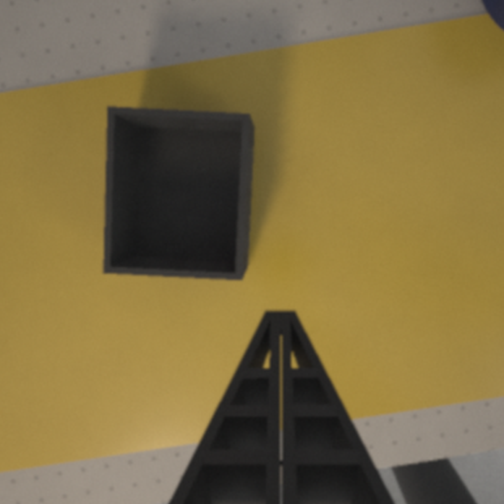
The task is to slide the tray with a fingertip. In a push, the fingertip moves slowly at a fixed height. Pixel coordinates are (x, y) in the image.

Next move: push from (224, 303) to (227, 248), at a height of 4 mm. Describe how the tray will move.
It slides, and turns counterclockwise by about 10° (seen from above).
